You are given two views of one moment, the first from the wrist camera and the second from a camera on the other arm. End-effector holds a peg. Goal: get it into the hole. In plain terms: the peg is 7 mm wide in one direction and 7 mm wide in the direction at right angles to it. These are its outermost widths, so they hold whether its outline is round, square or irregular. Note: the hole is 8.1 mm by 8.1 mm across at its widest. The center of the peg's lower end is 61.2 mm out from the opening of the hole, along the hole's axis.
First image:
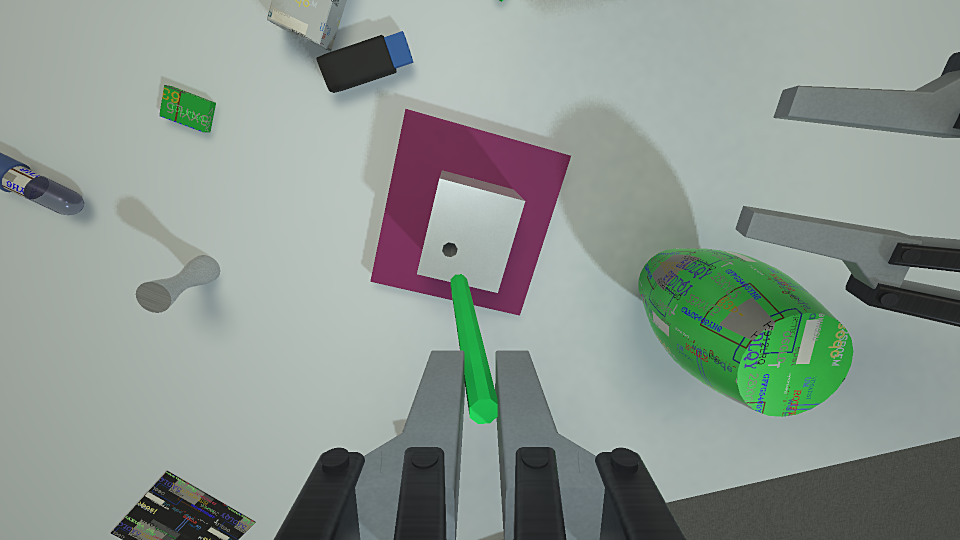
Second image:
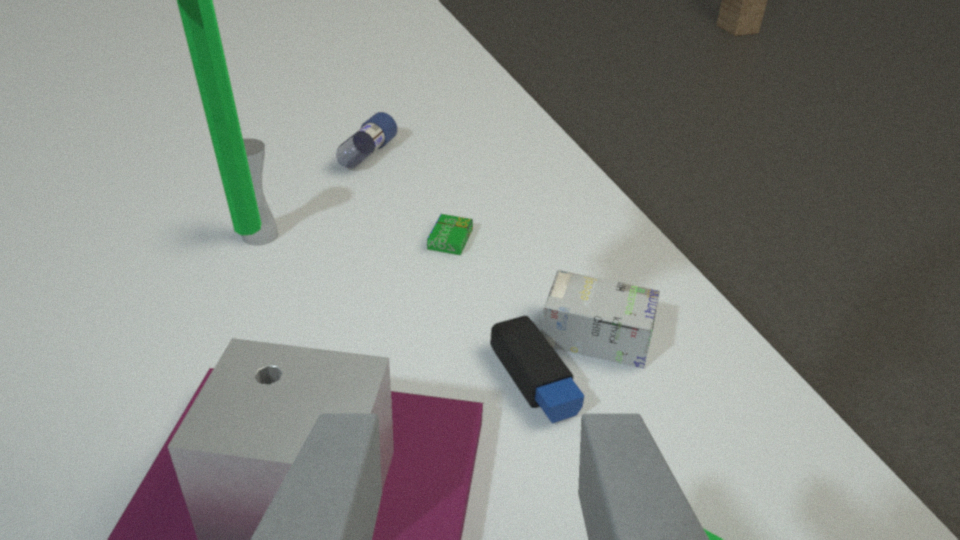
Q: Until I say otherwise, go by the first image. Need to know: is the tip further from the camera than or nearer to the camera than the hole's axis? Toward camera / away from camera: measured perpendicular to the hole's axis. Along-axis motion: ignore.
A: Nearer

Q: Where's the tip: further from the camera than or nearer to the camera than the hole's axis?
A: Nearer

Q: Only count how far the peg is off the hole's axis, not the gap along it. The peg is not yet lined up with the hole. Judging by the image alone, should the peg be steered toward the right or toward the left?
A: Toward the left

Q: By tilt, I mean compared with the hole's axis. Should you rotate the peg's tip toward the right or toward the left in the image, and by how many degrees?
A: Toward the right, 4°

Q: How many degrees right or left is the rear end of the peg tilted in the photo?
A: 4° right.

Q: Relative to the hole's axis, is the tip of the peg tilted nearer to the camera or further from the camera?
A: Nearer

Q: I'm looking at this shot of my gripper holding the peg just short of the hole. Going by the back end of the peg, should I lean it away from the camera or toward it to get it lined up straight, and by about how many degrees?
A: Toward the camera, 2°

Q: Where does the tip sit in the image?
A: x=458, y=282

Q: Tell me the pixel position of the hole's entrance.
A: x=449, y=249

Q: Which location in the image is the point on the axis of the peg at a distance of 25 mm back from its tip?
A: x=463, y=306

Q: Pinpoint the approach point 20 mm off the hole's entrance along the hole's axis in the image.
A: x=449, y=260

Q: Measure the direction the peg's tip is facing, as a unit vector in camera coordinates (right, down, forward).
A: [-0.12, -0.34, 0.93]

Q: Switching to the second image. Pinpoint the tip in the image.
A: x=248, y=227

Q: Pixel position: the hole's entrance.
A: x=268, y=374

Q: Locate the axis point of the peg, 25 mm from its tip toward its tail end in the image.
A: x=229, y=149

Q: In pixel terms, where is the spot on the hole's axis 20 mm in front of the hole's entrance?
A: x=260, y=329

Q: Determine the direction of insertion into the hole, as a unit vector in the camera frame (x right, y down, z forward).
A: [-0.04, 0.80, 0.60]

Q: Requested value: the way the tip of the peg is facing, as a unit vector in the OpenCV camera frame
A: [-0.01, 0.75, 0.66]

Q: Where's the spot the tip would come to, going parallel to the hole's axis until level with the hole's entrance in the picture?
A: x=275, y=384

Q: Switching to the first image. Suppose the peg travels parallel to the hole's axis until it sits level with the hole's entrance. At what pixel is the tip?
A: x=457, y=245

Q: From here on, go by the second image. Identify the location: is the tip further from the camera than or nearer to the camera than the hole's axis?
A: Nearer
